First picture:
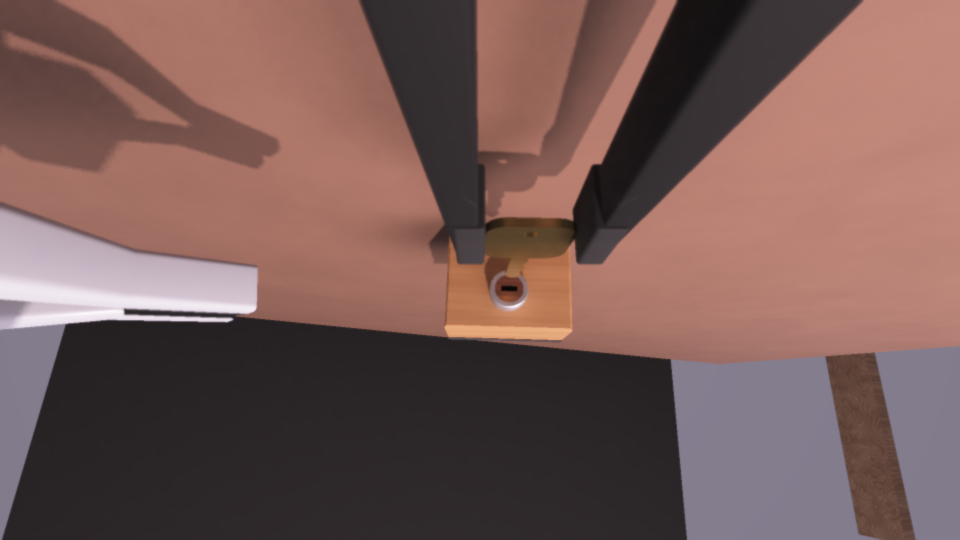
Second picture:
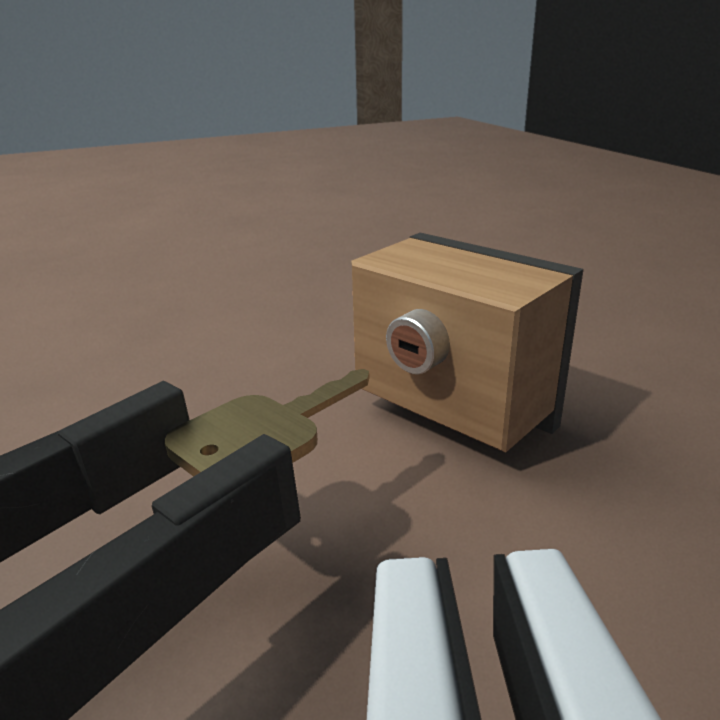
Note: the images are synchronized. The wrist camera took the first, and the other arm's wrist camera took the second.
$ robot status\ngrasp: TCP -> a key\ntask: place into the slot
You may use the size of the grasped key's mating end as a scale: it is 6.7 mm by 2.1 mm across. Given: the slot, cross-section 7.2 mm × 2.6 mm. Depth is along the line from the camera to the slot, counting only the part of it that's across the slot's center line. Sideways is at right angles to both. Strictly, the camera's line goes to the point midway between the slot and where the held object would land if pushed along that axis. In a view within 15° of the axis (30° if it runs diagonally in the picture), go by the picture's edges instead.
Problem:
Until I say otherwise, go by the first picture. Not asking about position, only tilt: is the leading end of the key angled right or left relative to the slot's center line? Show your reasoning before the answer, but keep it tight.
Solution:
Leading end at [512, 275]
50 mm back along its center line: [532, 227]
If it were straight, that would be at [524, 228]
The difference has a component of 7.9 px right
At about 3.37 px/mm, that's 7.9 / 3.37 = 2.3 mm
Its rear end leans asin(2.3 / 50) = 3° that way, so its leading end points left
=> left
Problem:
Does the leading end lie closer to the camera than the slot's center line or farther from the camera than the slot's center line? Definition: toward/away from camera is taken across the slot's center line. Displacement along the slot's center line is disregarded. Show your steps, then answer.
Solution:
The first picture: leading end at [512, 275], slot at [509, 288]
The second picture: leading end at [366, 373], slot at [408, 346]
Let g be the gap along the axis, d the offset away from the first picture's camera, and s the offset to the right in the first picture
s ≈ 0.0 mm
In the first picture it looks 5.5 mm out along the axis: 0.26 g + 0.97 d = 5.5
In the second picture it looks 13.0 mm out along the axis: 0.71 g + 0.56 d + 0.43 s = 13.0
Solving: g = 17.5 mm, d = 1.0 mm
=> farther
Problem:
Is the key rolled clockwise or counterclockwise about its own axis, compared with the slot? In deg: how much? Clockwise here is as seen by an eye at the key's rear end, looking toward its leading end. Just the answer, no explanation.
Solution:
2° counterclockwise
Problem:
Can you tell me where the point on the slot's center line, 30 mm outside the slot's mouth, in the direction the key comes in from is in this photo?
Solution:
[514, 268]
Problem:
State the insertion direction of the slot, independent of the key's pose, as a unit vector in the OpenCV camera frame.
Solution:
[0.00, 0.29, 0.96]
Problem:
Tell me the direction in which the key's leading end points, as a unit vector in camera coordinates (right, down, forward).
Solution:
[-0.05, 0.29, 0.95]
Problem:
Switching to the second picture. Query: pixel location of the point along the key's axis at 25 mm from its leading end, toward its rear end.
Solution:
[293, 412]
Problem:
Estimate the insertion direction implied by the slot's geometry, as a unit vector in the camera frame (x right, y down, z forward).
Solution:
[0.67, -0.36, 0.65]
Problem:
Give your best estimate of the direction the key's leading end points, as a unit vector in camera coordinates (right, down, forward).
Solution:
[0.71, -0.36, 0.61]
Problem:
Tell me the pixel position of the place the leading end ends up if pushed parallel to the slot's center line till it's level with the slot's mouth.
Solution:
[407, 349]
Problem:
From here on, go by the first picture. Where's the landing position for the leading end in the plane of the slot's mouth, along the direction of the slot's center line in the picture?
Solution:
[509, 286]
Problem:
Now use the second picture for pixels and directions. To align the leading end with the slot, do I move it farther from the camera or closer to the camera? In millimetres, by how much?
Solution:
0.9 mm closer
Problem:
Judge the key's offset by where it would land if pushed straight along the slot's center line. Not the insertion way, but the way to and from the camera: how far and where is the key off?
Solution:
0.9 mm too far from the camera
